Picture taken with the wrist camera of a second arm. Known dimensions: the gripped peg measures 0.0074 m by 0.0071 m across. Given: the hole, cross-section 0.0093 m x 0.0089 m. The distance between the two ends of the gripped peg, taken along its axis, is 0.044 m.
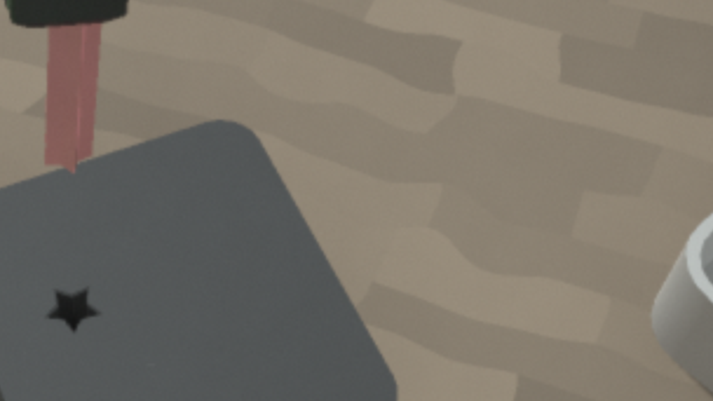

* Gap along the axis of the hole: 46.7 mm
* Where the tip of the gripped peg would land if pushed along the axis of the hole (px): [77, 328]
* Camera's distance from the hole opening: 26.2 cm
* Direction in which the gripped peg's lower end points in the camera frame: [-0.06, 0.50, 0.86]
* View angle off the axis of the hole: 34°
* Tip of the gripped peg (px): [65, 154]
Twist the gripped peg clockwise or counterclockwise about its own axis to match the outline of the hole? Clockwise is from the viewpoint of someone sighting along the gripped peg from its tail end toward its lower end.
Clockwise
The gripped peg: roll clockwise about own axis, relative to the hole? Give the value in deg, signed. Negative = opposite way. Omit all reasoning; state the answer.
-15
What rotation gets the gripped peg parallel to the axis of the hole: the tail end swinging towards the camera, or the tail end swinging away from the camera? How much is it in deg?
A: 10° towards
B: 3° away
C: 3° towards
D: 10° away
C
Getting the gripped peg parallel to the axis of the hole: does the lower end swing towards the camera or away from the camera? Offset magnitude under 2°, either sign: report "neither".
Away
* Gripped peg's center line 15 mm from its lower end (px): [69, 79]
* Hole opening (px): [72, 308]
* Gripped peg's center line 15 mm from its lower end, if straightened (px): [61, 84]
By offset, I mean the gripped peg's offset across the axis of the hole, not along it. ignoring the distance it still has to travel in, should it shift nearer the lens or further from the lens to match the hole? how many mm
further from the lens, 4.3 mm
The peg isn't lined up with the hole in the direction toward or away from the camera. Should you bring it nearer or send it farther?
Farther
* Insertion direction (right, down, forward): [0.02, 0.45, 0.89]
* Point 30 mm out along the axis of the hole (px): [65, 202]
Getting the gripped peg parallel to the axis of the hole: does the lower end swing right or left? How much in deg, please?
5° right
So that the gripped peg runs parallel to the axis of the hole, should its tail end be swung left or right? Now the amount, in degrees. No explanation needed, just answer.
5° left
